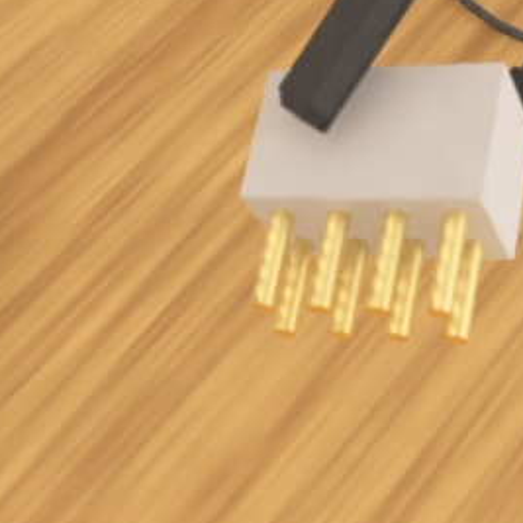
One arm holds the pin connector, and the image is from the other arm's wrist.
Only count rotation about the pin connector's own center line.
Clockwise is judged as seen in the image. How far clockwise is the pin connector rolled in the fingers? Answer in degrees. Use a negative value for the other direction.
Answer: 27.2

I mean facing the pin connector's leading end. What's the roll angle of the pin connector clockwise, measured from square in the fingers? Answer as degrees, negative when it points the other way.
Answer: 27.2
